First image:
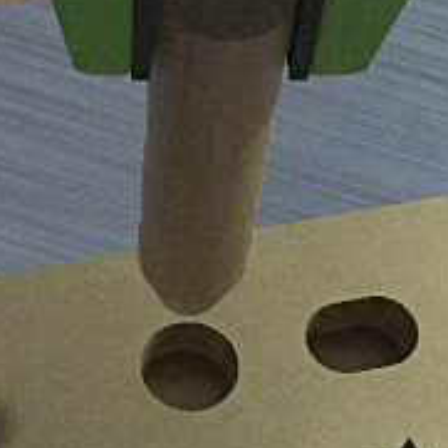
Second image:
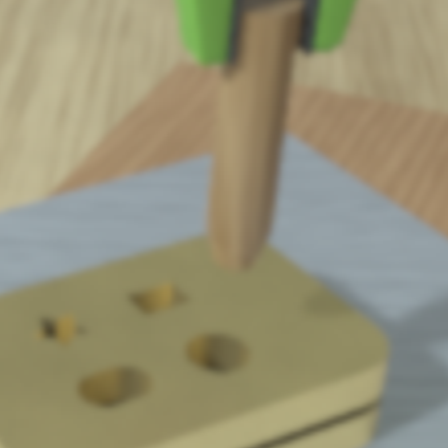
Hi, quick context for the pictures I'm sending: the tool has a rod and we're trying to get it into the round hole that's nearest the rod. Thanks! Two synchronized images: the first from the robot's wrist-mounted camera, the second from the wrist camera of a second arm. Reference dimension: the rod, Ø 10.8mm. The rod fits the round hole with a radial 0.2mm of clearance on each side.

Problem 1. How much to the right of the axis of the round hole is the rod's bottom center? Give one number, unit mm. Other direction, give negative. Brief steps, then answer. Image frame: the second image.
Bottom at (234, 259), round hole at (217, 352)
Gap along the axis ≈ 18.2 mm
Pushed straight in, it lands at (226, 350)
Its miss has a component of 8.5 px to the right
Scale that way ≈ 6.02 px/mm
Offset = 8.5 / 6.02 = 1.4 mm
Answer: 1.4

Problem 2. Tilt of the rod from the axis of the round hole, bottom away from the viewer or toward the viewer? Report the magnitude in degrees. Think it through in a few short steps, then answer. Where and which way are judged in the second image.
If it were straight, the rod would be seen about 58° from end-on
It's seen about 58° from end-on
Its upper end leans 58 - 58 = 0°
Answer: 0°

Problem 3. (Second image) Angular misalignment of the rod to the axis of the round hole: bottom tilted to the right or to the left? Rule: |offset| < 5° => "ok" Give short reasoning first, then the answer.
Bottom at (234, 259)
30 mm back along its center line: (254, 93)
If it were straight, that would be at (250, 92)
The difference has a component of 3.8 px to the right
At about 6.74 px/mm, that's 3.8 / 6.74 = 0.6 mm
Its upper end leans asin(0.6 / 30) = 1° that way, so its bottom points to the left
Answer: ok
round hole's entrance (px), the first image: (189, 366)
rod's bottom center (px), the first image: (188, 287)
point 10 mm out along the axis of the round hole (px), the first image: (197, 324)
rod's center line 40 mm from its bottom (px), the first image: (221, 27)
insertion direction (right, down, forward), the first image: [-0.02, 0.41, 0.91]
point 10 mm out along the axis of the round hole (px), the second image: (222, 303)
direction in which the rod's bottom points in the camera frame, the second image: [0.01, 0.85, 0.53]
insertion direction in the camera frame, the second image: [0.02, 0.85, 0.53]
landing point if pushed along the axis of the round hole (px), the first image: (175, 366)
